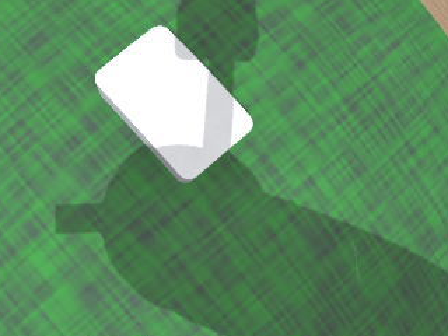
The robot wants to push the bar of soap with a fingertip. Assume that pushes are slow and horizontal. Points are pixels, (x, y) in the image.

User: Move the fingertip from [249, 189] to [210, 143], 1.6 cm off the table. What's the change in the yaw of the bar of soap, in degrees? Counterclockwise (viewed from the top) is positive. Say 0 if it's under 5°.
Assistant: 0
